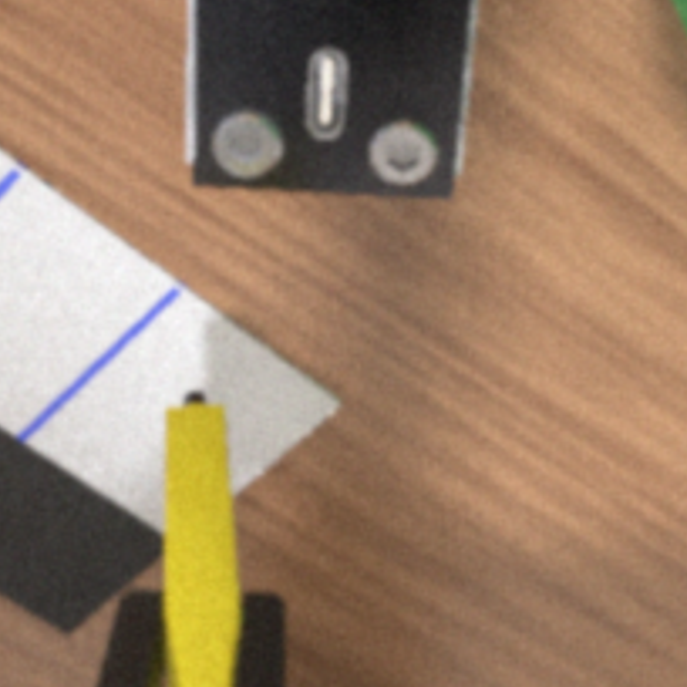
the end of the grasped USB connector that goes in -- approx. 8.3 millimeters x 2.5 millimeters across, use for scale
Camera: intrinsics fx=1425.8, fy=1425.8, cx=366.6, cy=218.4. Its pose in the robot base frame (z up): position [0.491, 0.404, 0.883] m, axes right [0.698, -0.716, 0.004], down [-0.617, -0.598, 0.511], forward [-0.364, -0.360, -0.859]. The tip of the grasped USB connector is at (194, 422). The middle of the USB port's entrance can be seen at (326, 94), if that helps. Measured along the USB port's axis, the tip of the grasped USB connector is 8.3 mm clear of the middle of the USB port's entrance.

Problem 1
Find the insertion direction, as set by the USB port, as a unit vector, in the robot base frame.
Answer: [-0.06, -0.05, -1.00]
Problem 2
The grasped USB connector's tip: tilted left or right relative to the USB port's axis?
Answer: Left
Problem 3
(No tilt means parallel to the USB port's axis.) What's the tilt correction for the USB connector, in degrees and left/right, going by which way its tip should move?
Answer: 6.9° right
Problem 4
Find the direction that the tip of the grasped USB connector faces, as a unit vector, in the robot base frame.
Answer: [-0.13, 0.04, -0.99]
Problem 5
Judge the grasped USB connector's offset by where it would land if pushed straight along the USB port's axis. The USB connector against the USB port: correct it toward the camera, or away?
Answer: toward the camera
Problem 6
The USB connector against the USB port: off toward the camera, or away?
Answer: away
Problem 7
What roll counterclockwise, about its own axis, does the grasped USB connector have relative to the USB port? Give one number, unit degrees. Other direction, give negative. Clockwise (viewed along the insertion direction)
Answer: +1.4
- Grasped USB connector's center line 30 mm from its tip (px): (202, 626)
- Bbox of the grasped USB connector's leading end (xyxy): [181, 388, 207, 455]
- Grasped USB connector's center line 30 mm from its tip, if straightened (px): (159, 626)
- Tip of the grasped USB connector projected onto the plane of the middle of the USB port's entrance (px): (202, 378)
